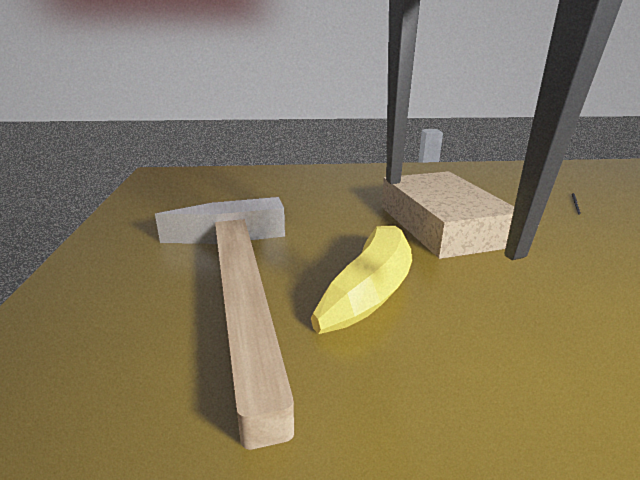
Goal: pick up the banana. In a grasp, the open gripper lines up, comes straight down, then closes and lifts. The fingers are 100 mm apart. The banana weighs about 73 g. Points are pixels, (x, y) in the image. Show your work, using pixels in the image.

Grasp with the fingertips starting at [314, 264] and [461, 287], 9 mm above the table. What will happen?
Way in: clear.
The fingers overlap it by 22 mm from their tips.
Width at the pads: 35 mm
Once gripped, the pads press on it about 5° from head-on.
Weight: about 73 g
Center of mass: [374, 268], 2 mm horizontally from the middle of where it's gripped
The pads can hold that.
Answer: It's held firmly, and lifts cleanly.
